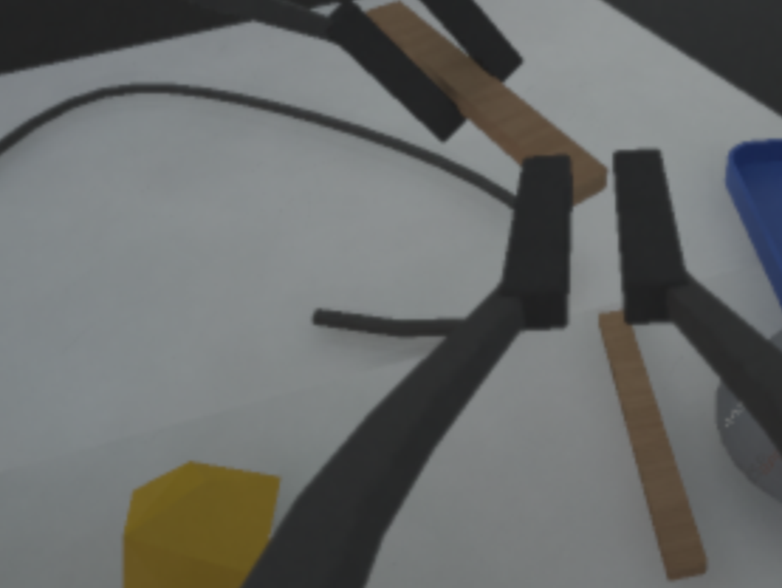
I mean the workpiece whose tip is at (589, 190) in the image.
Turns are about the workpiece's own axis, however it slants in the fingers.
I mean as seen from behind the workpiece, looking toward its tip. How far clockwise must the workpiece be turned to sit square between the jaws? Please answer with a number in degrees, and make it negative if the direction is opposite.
31
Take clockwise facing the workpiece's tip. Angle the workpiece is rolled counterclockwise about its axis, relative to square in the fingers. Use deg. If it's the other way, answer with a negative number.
-31
